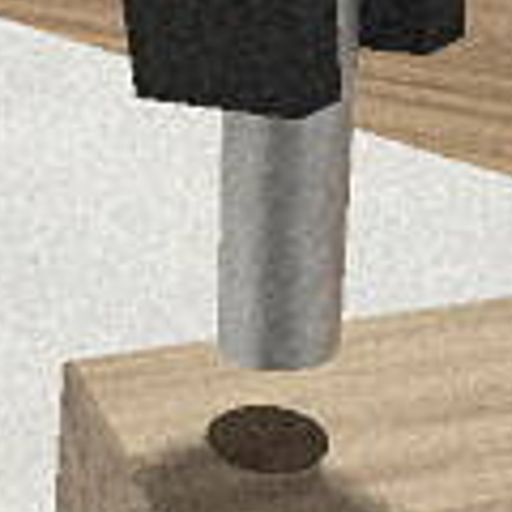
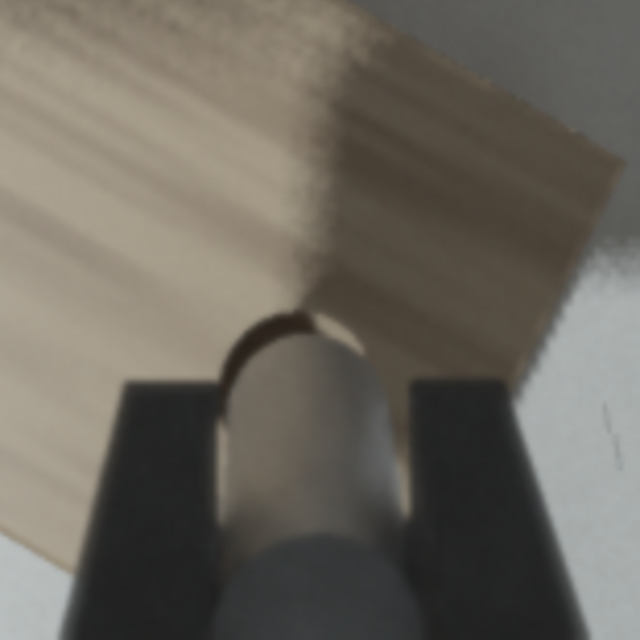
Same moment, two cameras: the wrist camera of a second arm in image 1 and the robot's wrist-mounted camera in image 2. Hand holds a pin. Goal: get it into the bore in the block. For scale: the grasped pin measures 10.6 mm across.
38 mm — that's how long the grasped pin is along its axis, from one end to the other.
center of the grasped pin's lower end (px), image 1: [278, 342]
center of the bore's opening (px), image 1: [267, 438]
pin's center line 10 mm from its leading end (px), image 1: [282, 233]
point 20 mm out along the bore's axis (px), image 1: [293, 237]
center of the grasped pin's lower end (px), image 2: [308, 417]
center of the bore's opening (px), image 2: [295, 393]
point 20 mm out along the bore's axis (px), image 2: [299, 453]
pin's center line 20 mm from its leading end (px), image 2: [312, 520]
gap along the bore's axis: 10.4 mm
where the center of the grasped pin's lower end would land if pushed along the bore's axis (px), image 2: [305, 388]
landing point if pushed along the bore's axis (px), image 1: [265, 443]

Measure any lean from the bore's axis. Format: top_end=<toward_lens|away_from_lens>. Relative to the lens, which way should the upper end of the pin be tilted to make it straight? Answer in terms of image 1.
top_end=toward_lens

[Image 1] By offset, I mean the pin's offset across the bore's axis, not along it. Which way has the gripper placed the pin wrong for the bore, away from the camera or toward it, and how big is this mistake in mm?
Toward the camera, 0.8 mm.

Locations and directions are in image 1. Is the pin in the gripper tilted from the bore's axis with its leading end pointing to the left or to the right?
right

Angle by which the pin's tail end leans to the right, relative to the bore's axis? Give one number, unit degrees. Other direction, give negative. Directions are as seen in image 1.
-4
